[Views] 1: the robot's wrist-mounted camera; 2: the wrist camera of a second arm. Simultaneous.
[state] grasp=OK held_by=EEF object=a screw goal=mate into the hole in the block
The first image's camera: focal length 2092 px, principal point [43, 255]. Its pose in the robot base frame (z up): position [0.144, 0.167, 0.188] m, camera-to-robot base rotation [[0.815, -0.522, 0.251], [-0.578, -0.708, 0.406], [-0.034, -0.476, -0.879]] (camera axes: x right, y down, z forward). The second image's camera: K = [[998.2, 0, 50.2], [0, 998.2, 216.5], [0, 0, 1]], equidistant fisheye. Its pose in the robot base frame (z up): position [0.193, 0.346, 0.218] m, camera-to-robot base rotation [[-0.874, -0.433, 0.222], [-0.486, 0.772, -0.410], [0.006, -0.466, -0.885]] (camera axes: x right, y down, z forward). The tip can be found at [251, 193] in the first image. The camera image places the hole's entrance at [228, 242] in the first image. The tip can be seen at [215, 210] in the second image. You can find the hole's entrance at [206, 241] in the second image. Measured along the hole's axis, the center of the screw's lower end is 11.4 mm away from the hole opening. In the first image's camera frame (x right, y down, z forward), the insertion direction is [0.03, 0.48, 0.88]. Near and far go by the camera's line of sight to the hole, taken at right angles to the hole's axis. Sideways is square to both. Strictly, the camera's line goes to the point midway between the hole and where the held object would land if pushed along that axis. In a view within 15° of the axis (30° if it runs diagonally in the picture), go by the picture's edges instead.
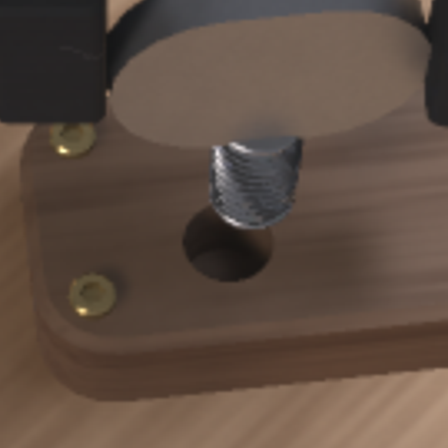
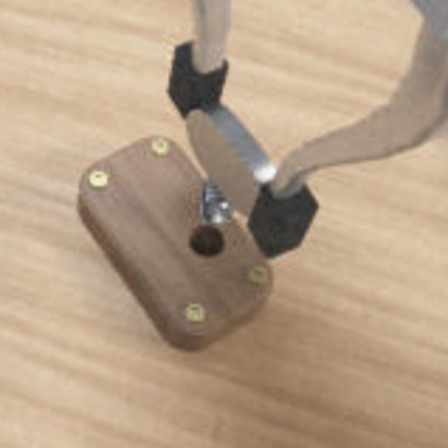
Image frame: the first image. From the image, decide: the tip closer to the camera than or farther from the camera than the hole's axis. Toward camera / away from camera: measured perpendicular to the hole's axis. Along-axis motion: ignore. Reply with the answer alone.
closer
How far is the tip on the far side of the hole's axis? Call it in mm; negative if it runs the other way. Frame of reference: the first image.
-1.1
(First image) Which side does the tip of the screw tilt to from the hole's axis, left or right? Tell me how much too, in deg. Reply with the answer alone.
0°
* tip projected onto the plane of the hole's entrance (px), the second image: [208, 233]
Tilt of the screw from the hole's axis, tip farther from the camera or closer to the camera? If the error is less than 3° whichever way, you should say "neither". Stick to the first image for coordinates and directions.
neither
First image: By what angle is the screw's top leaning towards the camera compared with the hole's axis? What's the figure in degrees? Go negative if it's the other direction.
0
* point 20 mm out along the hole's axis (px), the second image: [219, 199]
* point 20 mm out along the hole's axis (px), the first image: [238, 131]
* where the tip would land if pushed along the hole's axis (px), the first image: [245, 253]
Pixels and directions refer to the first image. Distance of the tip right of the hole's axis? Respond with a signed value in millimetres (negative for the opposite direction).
1.7
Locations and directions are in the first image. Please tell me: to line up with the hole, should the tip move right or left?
left
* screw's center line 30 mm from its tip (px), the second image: [237, 138]
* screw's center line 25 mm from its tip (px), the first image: [268, 36]
